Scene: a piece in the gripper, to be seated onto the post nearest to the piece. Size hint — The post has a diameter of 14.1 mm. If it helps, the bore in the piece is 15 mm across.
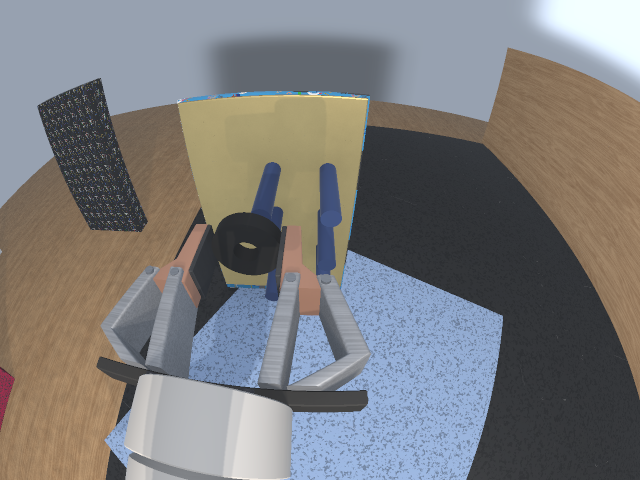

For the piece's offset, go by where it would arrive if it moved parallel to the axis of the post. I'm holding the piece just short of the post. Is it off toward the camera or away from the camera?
It's off toward the camera.
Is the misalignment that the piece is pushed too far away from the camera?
No
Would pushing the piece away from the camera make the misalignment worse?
No
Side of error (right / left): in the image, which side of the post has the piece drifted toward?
Left
